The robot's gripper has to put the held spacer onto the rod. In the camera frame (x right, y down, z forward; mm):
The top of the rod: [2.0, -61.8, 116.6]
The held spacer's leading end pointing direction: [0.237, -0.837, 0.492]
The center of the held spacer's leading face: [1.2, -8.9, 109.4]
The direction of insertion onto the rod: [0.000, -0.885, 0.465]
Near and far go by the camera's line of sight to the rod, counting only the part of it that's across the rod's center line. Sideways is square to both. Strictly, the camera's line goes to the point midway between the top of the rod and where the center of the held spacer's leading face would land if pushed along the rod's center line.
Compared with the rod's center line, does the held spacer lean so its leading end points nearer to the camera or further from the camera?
Further
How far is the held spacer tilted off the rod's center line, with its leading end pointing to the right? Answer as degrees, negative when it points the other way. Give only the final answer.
13.7
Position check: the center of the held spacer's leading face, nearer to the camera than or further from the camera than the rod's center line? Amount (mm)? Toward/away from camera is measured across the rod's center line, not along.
Further, 18.3 mm
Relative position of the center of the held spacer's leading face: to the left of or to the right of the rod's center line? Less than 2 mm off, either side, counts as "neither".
neither
